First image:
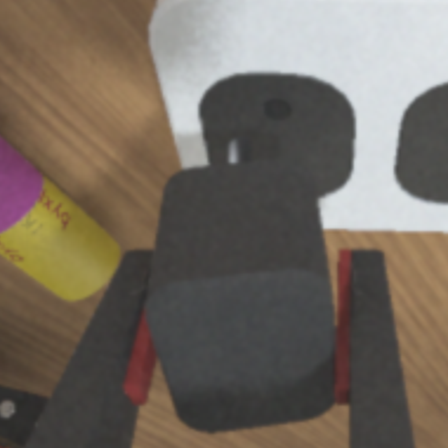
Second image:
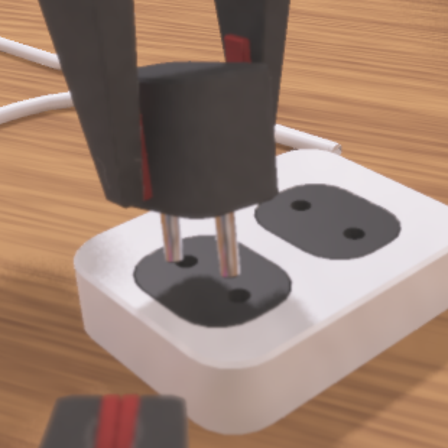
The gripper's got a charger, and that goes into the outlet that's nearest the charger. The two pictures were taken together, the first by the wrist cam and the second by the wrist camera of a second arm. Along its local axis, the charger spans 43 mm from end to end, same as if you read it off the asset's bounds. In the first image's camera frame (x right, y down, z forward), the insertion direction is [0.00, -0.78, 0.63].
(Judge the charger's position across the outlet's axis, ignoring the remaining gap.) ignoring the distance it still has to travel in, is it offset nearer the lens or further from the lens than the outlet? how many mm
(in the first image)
further from the lens, 5 mm
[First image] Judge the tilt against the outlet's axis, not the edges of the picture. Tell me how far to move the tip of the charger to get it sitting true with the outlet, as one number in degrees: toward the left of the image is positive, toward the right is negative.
-6°
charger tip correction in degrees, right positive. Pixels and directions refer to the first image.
6
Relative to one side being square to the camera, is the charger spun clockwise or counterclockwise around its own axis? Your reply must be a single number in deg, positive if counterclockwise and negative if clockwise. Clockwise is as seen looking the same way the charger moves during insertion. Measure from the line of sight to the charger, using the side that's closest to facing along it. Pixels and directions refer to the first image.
6
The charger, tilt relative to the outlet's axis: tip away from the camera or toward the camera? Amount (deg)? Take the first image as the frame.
15° away
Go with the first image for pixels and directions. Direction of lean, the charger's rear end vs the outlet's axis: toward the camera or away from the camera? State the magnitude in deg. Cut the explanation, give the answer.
15° toward
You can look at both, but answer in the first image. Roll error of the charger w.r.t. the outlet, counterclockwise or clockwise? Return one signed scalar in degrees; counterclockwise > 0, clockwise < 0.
2
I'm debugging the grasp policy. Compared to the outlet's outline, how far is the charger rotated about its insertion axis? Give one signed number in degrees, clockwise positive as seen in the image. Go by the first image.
-2°
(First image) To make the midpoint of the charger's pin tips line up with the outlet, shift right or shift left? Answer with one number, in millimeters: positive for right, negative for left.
5
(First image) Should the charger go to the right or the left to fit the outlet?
It should go to the right.
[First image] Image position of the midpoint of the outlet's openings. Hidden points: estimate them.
(279, 144)
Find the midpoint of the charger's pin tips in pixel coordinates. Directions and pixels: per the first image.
(247, 185)
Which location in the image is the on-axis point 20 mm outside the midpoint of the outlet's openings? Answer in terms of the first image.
(271, 226)
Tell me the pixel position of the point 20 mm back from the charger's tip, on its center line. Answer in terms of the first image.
(248, 254)
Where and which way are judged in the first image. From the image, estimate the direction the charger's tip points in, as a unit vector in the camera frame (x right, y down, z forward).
[-0.14, -0.60, 0.79]
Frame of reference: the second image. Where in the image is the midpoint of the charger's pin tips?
(201, 267)
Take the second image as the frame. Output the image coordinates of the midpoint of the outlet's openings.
(211, 278)
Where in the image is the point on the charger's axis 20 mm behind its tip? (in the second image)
(192, 179)
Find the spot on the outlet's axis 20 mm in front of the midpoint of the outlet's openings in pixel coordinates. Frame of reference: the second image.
(207, 203)
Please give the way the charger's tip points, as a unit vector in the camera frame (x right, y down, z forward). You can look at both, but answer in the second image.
[0.08, 0.93, 0.36]
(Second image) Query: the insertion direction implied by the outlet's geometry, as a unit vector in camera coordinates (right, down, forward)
[0.01, 0.80, 0.60]
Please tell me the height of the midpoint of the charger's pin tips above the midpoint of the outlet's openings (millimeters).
8
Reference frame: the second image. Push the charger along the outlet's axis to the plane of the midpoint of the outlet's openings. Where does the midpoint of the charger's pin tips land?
(203, 295)
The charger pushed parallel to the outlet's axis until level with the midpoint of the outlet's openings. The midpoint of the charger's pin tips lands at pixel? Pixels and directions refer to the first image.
(251, 156)
